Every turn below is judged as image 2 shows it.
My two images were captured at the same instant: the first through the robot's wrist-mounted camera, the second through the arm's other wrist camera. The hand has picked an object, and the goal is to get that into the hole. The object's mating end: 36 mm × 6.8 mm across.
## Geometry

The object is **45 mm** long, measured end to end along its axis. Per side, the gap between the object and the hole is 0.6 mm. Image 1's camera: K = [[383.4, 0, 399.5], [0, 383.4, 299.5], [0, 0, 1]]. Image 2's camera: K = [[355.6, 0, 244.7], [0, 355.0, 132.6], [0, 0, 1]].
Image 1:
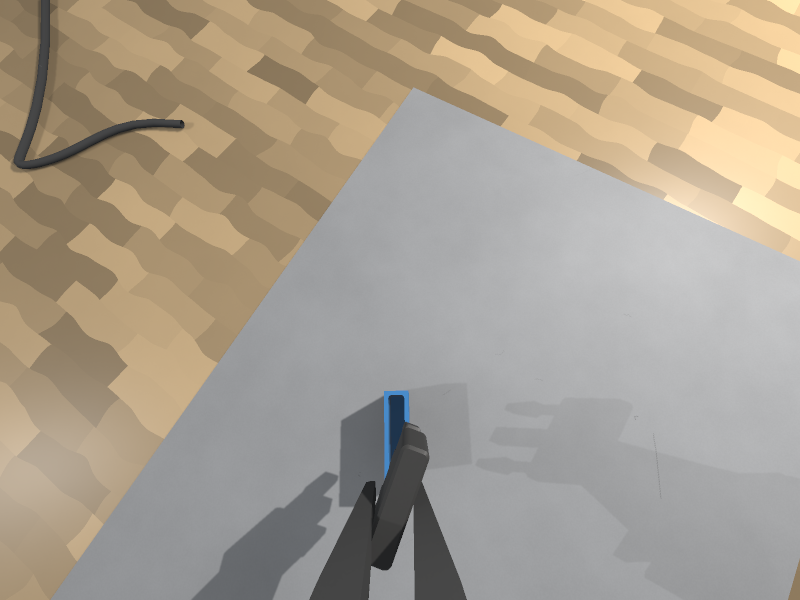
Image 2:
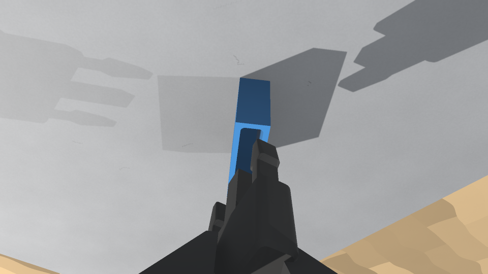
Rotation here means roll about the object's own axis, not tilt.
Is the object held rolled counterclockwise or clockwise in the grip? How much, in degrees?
clockwise, 21.6°
